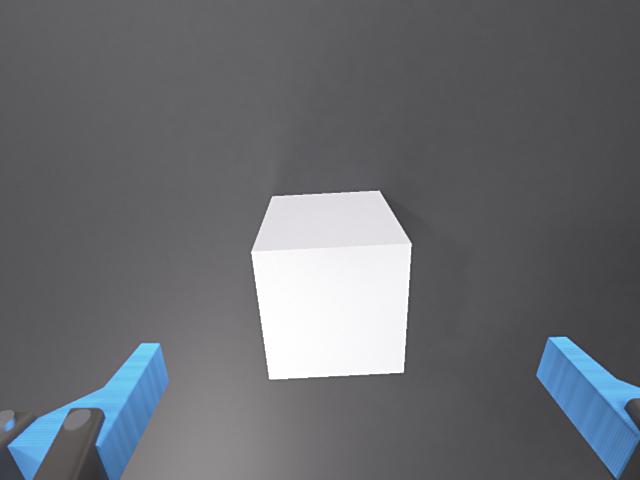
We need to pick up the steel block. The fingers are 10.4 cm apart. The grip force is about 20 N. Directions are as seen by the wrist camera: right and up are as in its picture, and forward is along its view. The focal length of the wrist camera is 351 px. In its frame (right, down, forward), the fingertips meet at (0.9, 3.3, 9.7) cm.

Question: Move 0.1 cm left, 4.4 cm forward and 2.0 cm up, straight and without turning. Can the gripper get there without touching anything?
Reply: Yes.

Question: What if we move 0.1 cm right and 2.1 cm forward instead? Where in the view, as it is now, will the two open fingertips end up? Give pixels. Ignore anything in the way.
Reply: (194, 341) and (505, 336)

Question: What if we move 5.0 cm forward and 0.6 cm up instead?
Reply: (217, 307) and (466, 303)
